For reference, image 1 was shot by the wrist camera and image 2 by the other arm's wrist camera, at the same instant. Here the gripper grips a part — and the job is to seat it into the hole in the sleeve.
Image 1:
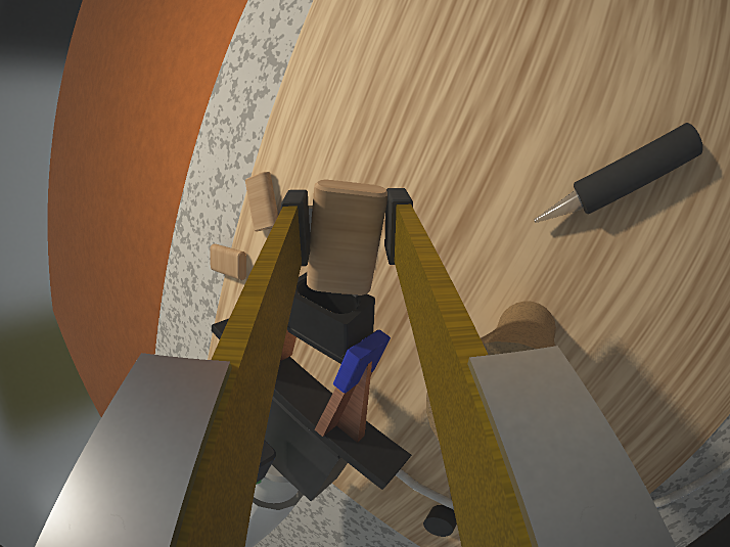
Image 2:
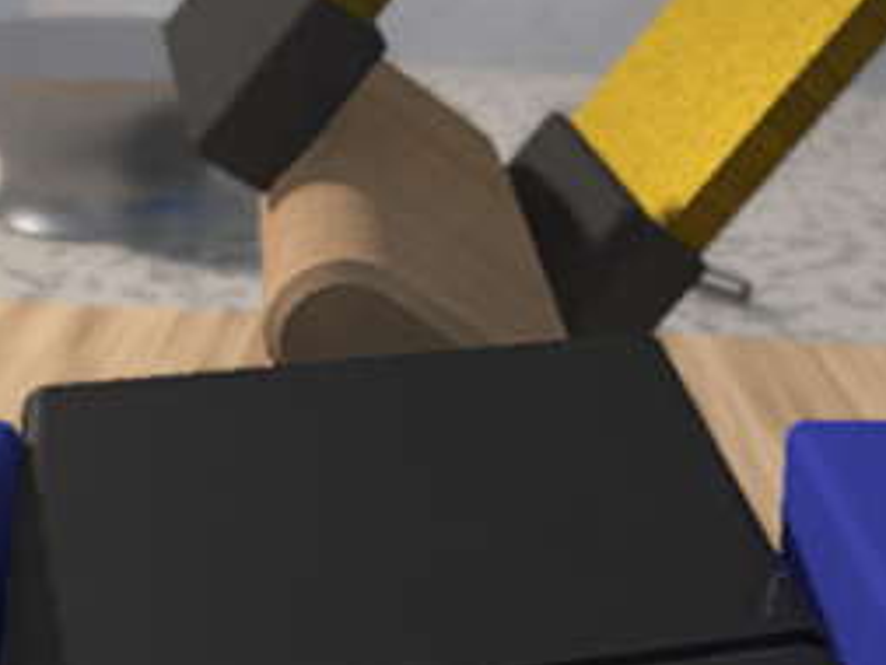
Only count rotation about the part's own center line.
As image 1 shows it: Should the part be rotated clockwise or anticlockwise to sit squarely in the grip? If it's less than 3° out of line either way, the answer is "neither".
neither
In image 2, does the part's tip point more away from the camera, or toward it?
Toward
